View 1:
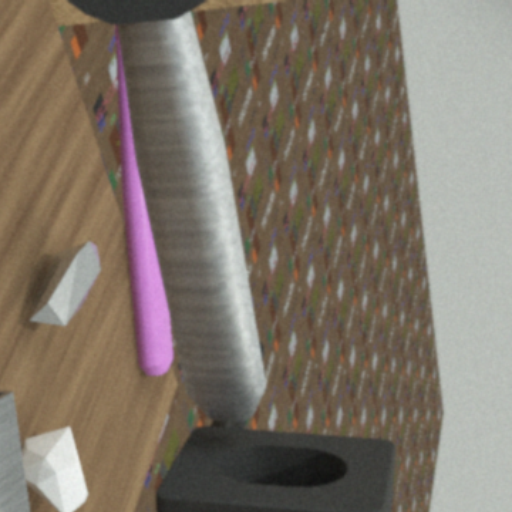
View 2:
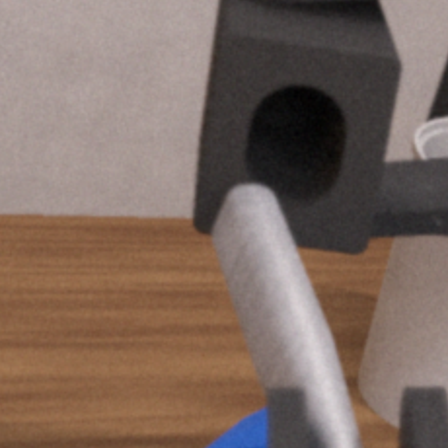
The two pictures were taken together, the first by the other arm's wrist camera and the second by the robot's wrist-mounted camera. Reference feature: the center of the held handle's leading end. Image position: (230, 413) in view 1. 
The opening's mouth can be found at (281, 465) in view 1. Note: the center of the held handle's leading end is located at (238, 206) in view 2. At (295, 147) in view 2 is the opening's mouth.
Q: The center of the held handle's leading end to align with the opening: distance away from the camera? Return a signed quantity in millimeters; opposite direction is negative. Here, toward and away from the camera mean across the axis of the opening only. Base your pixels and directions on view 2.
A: -6.7
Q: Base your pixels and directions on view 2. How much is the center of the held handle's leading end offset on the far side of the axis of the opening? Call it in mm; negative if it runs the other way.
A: 6.7
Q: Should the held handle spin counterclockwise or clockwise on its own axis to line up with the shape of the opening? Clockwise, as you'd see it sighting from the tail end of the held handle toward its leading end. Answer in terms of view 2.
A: counterclockwise
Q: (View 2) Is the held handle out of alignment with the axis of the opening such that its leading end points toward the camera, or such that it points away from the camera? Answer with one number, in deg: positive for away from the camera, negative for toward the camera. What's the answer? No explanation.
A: -10
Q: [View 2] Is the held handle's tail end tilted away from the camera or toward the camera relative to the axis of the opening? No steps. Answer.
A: away
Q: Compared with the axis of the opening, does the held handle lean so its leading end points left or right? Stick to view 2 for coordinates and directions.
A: left
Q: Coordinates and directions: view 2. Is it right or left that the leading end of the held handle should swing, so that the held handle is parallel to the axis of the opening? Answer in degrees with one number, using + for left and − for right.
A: -10
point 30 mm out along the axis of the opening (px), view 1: (287, 239)
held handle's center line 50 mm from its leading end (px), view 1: (157, 38)
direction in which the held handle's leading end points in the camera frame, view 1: [0.17, 0.80, 0.57]
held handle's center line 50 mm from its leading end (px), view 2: (320, 427)
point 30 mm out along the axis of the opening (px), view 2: (303, 224)
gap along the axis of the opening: 4.3 mm
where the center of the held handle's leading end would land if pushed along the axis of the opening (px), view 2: (238, 196)
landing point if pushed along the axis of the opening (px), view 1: (230, 442)
